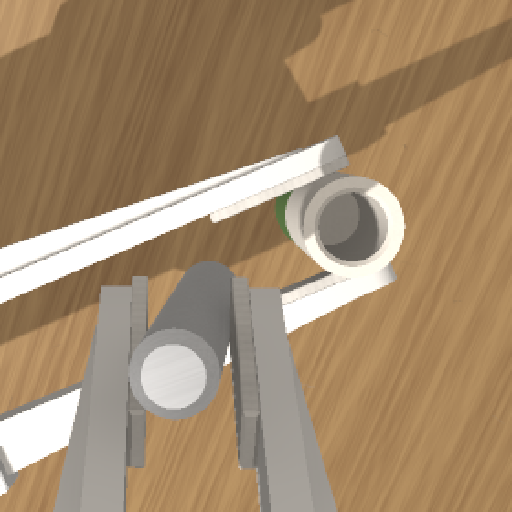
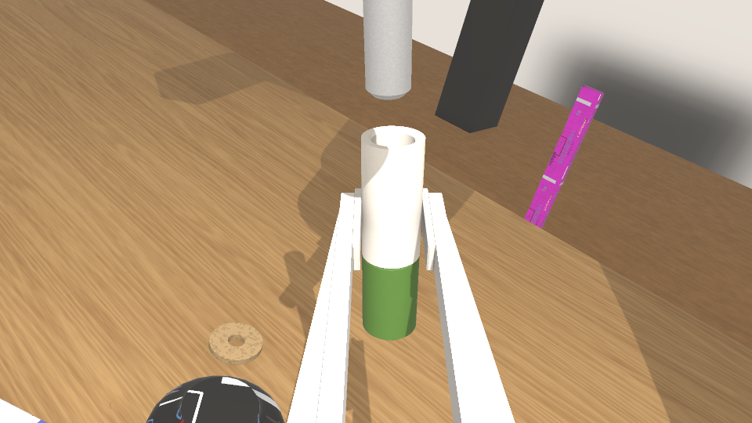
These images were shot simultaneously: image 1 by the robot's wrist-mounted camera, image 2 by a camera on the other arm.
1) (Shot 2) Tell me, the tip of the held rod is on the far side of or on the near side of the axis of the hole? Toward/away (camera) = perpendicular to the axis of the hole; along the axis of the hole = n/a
near side

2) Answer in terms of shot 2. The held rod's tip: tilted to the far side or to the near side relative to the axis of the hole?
far side

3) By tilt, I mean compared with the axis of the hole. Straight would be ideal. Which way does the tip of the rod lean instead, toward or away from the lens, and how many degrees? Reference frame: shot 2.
Away from the lens, 4°
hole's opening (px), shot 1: (353,227)
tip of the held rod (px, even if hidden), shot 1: (209,290)
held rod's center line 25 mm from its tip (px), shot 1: (201,309)
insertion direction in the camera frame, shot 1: [0.02, -0.14, 0.99]
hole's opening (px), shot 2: (393,137)
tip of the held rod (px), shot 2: (388,93)
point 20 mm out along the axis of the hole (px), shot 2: (394,71)
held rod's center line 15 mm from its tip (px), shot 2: (387,29)
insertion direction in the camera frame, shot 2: [-0.01, 0.87, 0.48]
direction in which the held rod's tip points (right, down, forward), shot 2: [0.02, 0.84, 0.55]
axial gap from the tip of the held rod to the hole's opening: 23 mm
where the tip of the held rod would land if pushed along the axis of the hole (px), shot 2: (386,179)
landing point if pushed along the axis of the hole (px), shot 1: (206,276)
